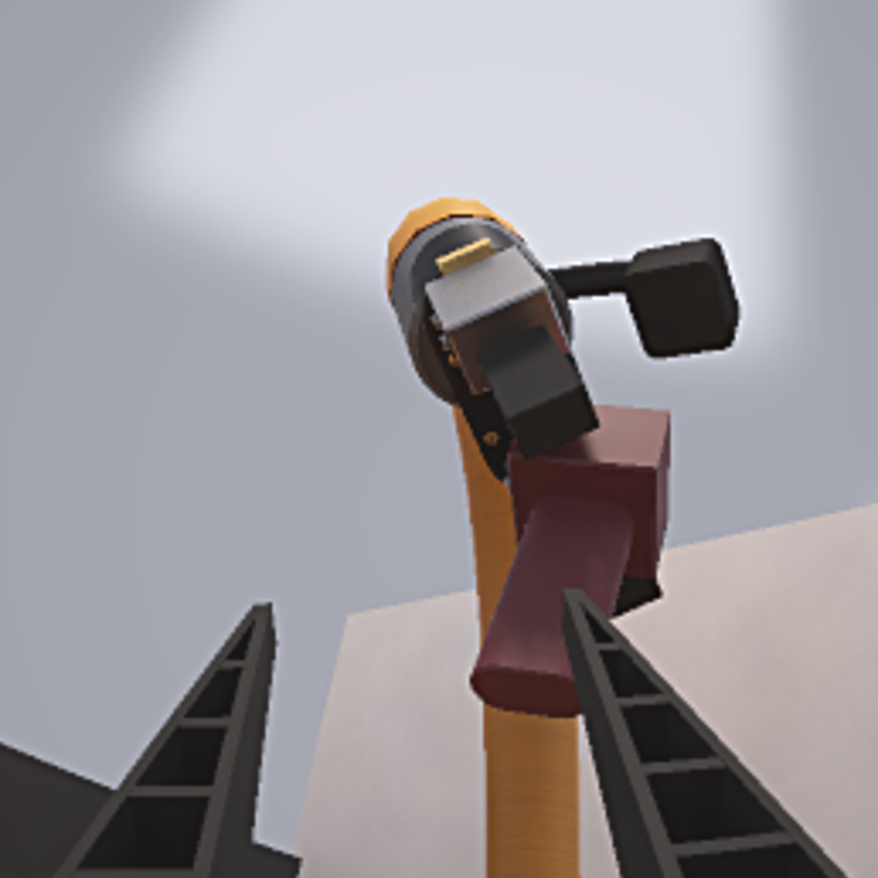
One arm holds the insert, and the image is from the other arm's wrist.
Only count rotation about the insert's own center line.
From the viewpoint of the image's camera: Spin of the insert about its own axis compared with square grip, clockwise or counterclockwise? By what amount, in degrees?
clockwise, 17 degrees

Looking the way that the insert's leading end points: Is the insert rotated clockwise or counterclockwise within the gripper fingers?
counterclockwise

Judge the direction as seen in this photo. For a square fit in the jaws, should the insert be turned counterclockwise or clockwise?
counterclockwise
